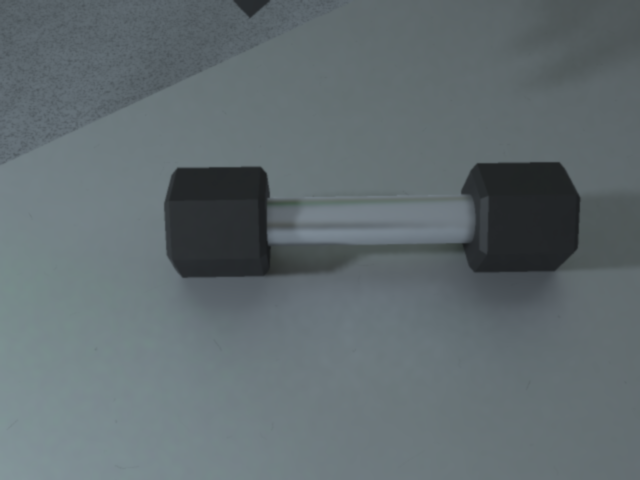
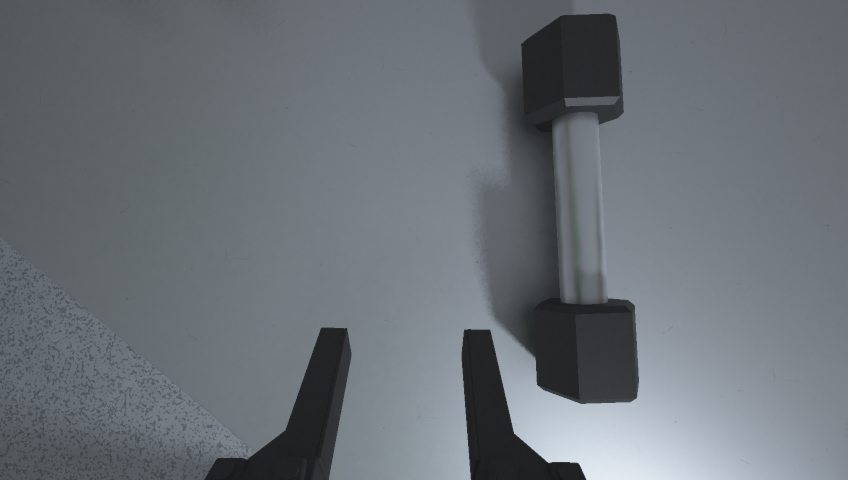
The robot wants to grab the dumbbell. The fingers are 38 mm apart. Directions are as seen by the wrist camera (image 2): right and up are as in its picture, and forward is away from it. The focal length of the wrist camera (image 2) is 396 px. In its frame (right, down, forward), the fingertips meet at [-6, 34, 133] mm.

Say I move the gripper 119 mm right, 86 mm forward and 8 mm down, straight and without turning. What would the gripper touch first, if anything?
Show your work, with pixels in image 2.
Path of the gripper's tip: [406, 342] to [627, 316]
Height above the table: 106 mm to 19 mm
After 91 mm, a finger hits the dumbbell at [620, 333].
Answer: The dumbbell
